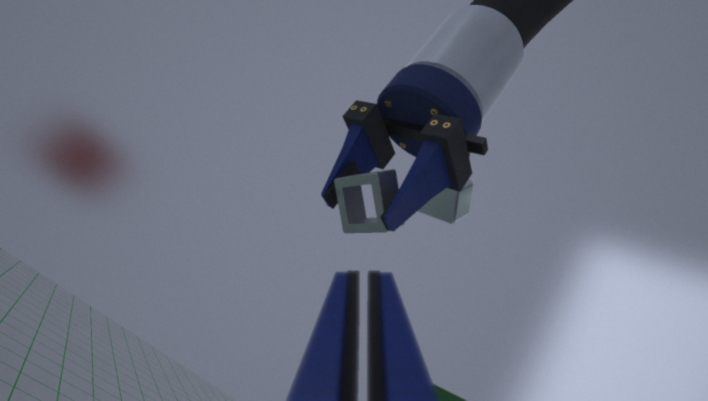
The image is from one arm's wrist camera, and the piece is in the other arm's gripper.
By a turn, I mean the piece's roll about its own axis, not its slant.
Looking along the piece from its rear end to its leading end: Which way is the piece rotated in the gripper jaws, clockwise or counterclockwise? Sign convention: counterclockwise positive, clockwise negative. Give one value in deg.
-20
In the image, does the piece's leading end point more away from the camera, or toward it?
Toward
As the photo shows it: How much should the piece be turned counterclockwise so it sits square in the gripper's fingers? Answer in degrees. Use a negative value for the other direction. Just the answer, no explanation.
-20
